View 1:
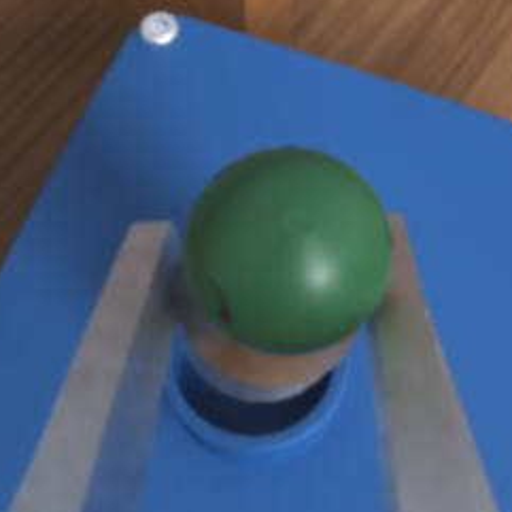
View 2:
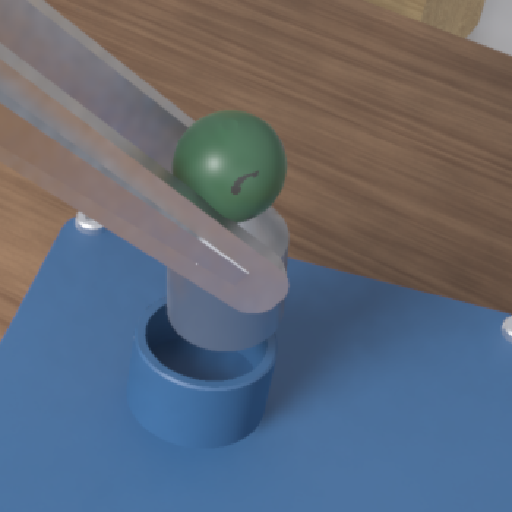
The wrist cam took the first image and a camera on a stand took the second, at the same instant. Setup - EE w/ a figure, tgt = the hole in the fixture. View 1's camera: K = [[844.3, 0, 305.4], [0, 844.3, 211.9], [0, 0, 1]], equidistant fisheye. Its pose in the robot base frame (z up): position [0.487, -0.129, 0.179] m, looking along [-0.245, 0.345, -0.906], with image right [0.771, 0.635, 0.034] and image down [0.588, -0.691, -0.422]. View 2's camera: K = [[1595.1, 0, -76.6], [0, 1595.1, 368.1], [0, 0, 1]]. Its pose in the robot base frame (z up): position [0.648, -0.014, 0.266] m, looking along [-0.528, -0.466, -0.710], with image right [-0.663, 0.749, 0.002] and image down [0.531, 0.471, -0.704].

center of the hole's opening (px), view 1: (253,355)
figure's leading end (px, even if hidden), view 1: (260,322)
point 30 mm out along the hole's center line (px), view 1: (245,272)
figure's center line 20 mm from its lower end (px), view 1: (274,285)
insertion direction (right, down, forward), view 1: [-0.03, 0.42, 0.91]
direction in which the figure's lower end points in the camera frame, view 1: [-0.12, 0.30, 0.94]
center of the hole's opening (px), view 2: (206,337)
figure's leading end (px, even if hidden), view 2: (225,309)
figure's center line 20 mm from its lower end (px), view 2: (227,226)
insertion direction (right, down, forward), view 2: [0.00, 0.70, 0.71]
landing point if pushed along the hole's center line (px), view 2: (219,342)
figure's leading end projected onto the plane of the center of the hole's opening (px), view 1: (261,339)

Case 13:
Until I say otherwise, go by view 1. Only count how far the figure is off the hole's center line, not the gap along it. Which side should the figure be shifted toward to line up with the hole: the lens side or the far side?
the lens side

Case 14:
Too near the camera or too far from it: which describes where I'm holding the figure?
Too far from it.

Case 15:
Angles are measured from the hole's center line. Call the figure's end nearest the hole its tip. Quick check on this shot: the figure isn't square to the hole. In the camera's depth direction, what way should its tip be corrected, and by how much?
Toward the camera, 8°

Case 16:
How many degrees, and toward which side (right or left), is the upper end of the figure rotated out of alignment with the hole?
4° to the right

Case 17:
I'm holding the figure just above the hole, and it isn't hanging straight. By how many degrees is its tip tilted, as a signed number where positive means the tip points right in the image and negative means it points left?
-4°

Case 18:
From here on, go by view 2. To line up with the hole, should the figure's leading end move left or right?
left
